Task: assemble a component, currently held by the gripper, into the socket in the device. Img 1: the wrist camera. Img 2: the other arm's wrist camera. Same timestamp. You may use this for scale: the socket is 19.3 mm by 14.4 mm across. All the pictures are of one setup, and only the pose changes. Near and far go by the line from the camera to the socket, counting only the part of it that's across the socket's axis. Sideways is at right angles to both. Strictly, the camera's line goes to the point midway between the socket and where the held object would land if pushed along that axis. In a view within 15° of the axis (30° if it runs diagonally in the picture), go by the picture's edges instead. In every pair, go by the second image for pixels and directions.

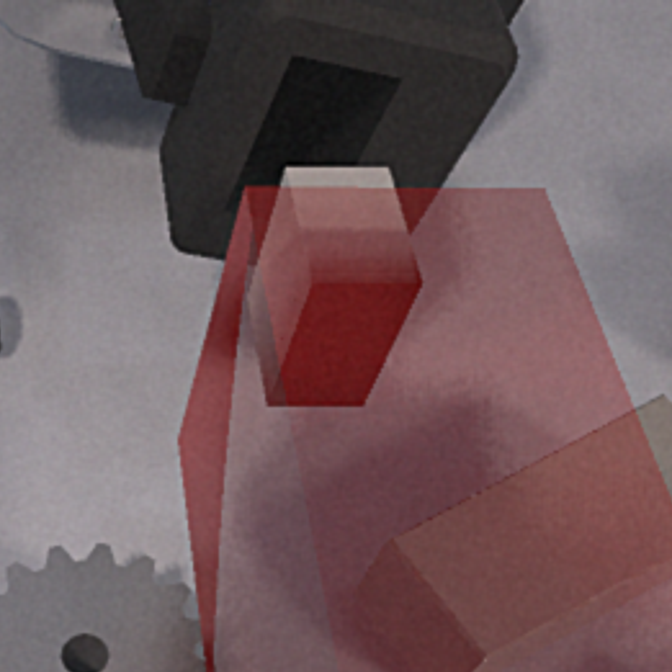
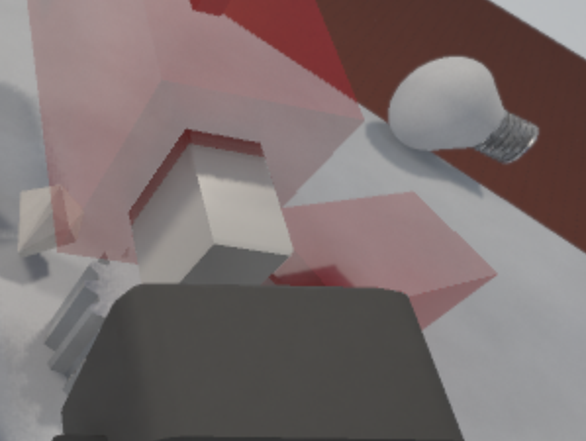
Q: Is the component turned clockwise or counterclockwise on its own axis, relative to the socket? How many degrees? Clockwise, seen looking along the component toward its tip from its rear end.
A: counterclockwise, 10°

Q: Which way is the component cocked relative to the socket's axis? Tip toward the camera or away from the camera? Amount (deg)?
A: 0°

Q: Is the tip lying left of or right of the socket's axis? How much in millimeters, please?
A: left, 2 mm

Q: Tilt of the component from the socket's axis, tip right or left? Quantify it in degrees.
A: 0°

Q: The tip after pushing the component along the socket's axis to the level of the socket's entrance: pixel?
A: (234, 360)

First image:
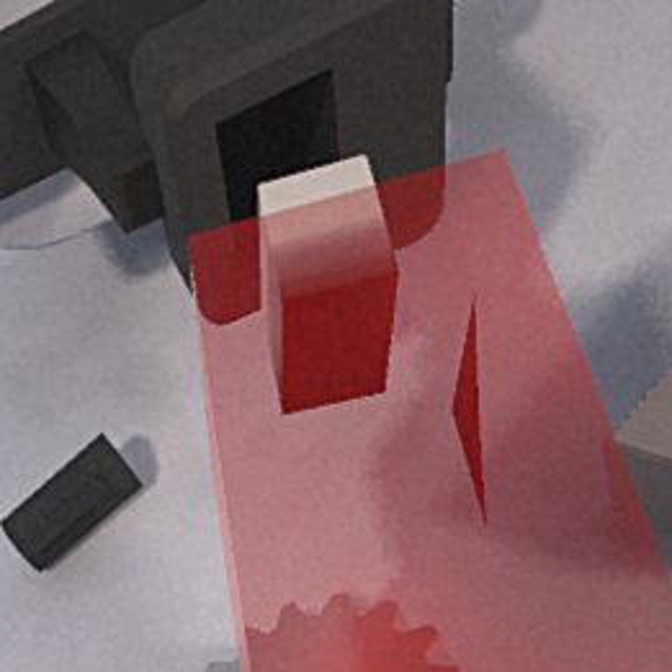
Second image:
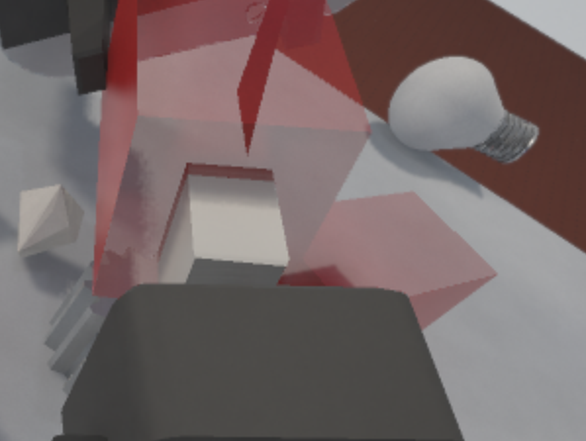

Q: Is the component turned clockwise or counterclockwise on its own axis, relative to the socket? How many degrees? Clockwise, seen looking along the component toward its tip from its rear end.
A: clockwise, 4°

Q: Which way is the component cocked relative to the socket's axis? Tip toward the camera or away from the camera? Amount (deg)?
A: toward, 13°

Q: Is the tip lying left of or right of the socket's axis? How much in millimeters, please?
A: left, 2 mm

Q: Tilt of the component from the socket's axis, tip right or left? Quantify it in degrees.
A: left, 5°

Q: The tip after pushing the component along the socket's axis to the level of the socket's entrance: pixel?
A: (233, 362)

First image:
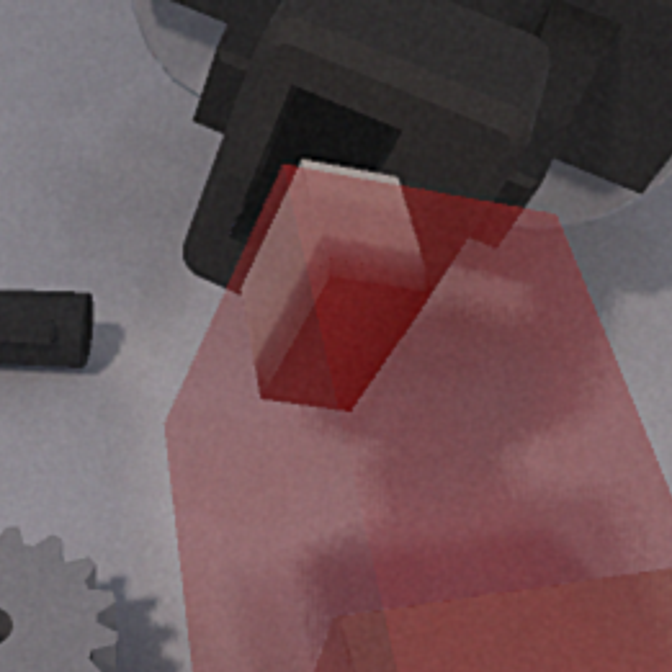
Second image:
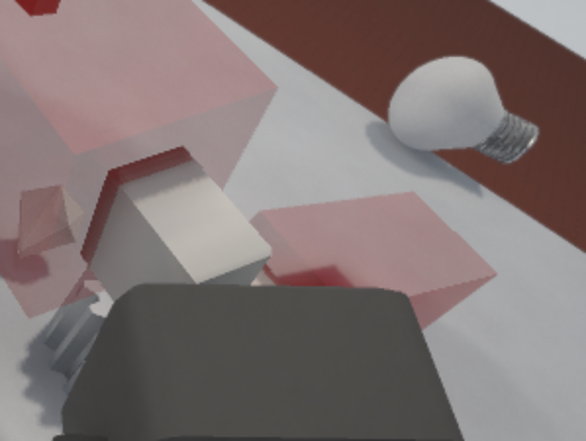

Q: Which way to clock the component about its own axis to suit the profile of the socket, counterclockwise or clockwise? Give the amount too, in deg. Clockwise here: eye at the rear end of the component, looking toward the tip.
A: counterclockwise, 1°

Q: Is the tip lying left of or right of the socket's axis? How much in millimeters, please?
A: left, 3 mm

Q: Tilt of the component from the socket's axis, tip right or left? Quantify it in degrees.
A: right, 21°

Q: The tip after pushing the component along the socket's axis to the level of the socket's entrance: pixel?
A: (219, 352)

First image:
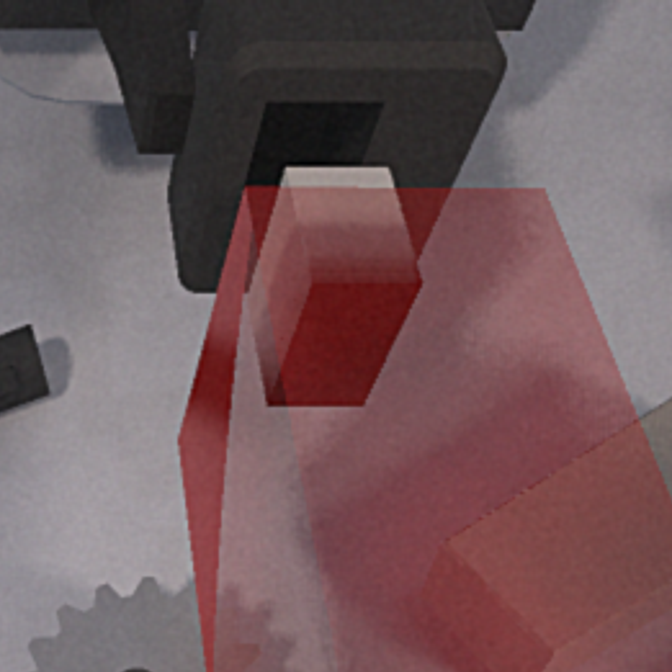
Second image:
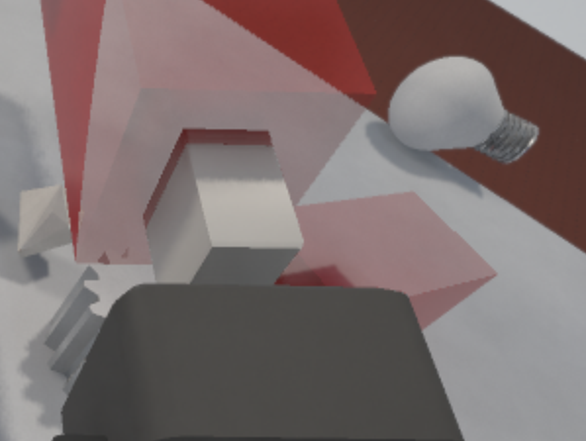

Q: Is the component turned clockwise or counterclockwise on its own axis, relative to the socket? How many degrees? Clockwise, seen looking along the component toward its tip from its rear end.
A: 0°

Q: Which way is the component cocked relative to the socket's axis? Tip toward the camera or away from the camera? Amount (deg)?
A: 0°

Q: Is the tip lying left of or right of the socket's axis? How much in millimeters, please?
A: 0 mm

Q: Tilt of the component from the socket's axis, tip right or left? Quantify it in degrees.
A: 0°

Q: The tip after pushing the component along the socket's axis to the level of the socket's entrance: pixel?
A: (244, 349)

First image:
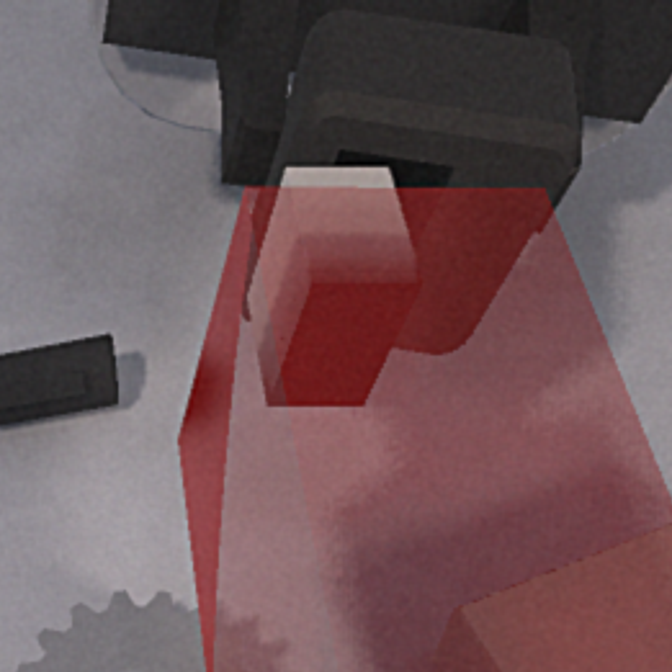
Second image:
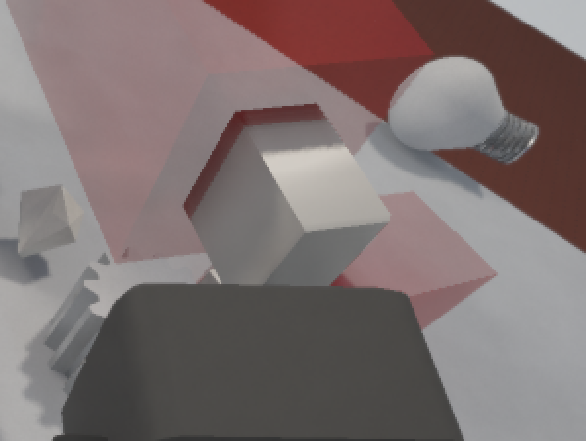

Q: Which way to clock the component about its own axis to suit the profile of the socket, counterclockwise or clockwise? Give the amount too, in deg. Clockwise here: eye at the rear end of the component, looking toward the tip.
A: clockwise, 2°

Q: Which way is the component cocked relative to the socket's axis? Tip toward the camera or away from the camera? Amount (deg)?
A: away, 6°

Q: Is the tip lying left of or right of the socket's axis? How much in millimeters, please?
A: right, 10 mm

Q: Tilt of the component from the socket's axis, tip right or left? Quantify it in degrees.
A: right, 9°

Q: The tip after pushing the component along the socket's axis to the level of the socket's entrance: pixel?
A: (328, 329)

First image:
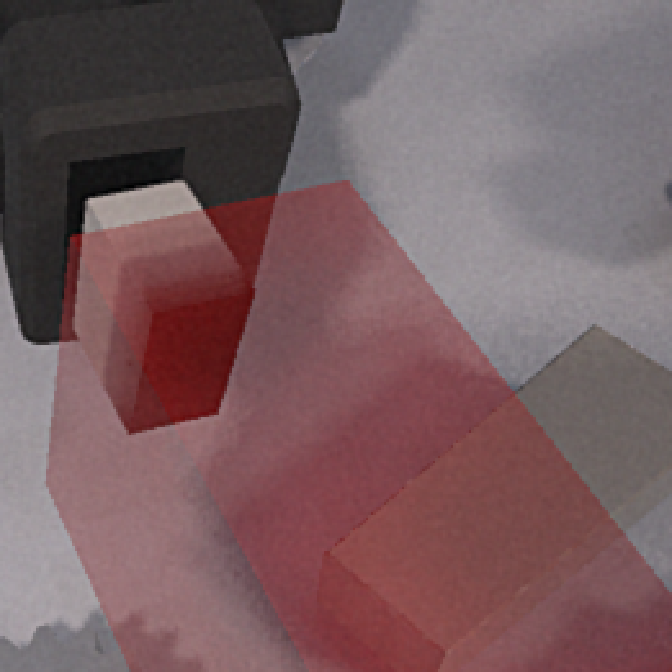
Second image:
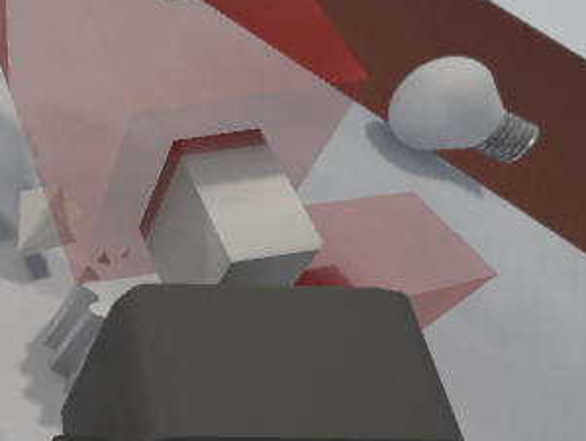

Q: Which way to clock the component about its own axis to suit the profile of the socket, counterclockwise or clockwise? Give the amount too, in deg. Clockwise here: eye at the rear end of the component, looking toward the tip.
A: counterclockwise, 3°

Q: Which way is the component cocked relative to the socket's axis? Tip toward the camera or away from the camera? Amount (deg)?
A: away, 5°

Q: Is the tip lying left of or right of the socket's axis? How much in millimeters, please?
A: right, 2 mm

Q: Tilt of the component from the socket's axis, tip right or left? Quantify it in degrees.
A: right, 8°

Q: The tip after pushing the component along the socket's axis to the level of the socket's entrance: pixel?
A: (261, 341)
